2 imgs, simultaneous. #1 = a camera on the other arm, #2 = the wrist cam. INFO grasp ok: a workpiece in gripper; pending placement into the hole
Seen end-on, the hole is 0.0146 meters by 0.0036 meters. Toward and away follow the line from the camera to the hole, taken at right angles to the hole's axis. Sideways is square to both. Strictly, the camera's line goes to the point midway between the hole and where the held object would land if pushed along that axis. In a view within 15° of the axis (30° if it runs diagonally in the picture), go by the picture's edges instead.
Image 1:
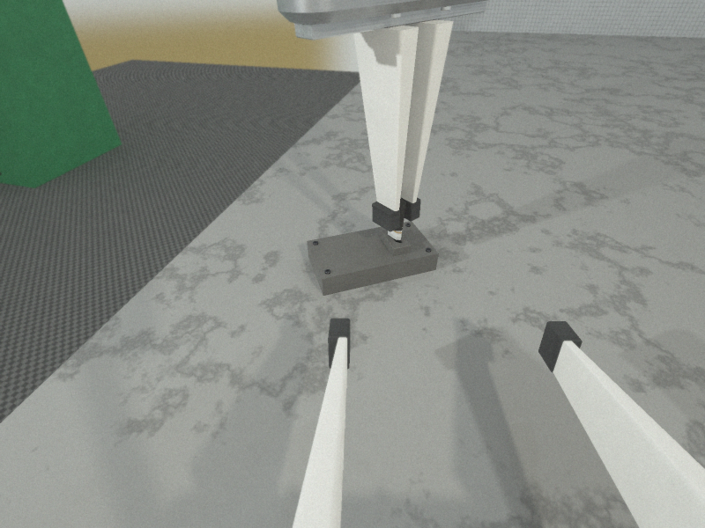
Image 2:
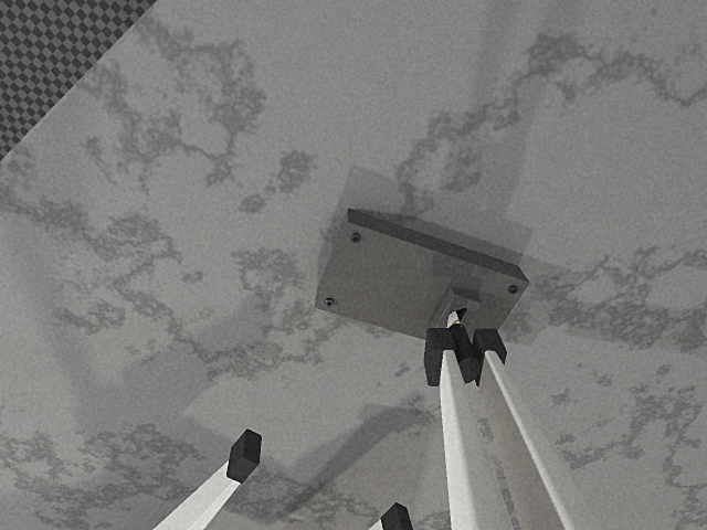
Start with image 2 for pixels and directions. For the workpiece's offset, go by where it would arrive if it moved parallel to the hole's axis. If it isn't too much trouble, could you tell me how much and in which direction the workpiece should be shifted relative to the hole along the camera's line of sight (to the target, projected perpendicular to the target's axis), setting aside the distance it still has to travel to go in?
1.2 mm away from the camera

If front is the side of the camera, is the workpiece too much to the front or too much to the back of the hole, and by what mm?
Too much to the front, 1.2 mm.

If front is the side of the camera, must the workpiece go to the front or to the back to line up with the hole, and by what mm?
To the back, 1.2 mm.

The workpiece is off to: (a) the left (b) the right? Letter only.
a

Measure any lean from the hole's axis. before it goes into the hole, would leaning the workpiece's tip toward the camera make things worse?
yes

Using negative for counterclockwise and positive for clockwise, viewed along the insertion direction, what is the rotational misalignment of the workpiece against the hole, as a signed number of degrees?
-20°

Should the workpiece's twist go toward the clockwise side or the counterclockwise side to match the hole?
clockwise

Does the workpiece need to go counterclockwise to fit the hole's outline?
No
